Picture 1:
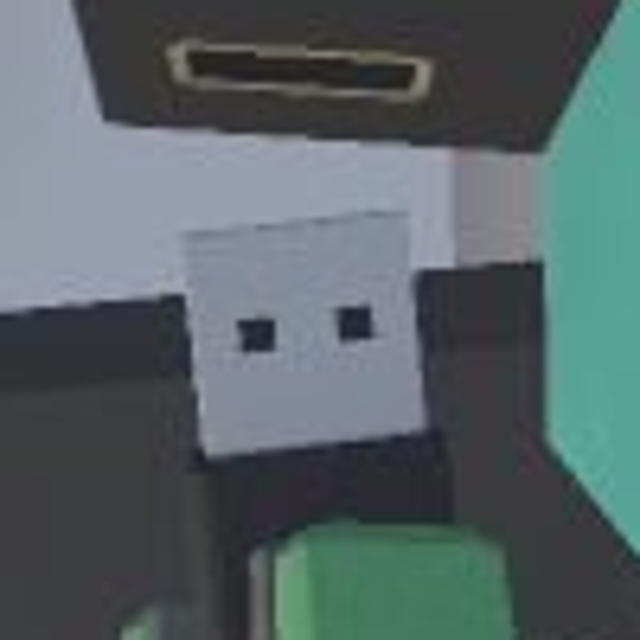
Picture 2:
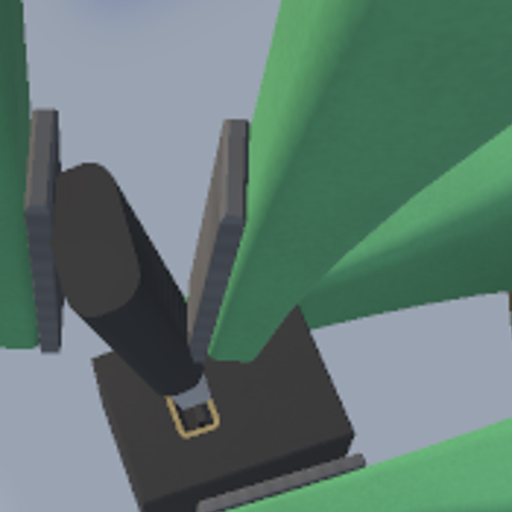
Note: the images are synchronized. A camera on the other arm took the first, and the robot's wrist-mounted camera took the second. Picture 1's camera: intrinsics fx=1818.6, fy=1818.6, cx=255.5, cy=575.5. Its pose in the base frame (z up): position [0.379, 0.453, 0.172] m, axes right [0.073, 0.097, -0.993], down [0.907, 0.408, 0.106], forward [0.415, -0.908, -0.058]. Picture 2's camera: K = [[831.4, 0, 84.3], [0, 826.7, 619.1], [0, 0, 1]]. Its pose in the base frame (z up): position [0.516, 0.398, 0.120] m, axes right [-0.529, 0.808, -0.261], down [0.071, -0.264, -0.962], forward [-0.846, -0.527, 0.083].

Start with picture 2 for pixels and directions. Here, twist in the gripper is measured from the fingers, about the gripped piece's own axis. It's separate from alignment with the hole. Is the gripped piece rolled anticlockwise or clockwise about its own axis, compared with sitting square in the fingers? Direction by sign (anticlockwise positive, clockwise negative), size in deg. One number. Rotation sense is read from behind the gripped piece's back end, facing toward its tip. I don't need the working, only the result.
20
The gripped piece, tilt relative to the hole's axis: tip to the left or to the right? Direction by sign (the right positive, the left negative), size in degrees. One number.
11
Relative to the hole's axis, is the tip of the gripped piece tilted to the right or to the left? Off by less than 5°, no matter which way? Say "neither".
right
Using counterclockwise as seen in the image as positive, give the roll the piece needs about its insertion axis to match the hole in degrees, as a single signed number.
5
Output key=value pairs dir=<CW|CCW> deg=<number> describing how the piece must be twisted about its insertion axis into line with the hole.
dir=CCW deg=5
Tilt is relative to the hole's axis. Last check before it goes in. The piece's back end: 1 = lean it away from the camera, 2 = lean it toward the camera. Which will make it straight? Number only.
1
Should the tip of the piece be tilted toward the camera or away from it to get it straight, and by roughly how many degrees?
Toward the camera, 14°
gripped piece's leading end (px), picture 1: (290,221)
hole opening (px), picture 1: (300,71)
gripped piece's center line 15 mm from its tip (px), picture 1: (319,495)
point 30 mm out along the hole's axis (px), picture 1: (262,621)
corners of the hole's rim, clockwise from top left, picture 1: (185,46), (418,62), (411,93), (188,78)
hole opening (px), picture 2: (186,394)
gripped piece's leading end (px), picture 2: (186,366)
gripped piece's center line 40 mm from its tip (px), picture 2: (105,261)
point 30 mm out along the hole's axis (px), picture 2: (183,272)
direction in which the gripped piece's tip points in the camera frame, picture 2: [0.32, -0.02, 0.95]
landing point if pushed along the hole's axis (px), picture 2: (186,394)
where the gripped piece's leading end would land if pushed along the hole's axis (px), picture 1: (301,71)
